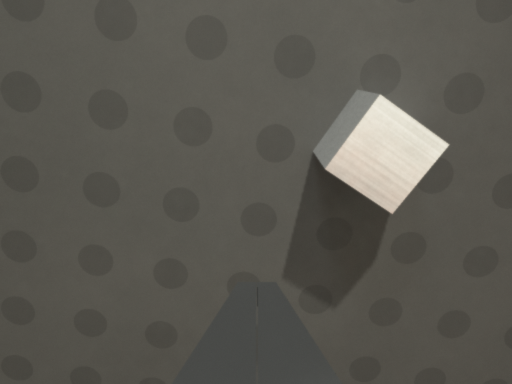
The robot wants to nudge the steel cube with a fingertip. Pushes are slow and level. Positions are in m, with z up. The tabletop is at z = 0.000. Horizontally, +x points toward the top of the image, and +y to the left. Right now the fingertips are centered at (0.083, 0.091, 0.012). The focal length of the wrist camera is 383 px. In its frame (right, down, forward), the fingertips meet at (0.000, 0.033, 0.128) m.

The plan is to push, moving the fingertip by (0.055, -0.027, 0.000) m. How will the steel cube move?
It slides, and turns clockwise by about 55° (seen from above).

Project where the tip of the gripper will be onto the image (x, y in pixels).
(349, 126)

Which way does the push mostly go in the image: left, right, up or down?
up

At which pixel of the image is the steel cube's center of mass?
(373, 148)

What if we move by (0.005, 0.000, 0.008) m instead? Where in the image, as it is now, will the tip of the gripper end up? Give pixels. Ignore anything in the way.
(256, 291)
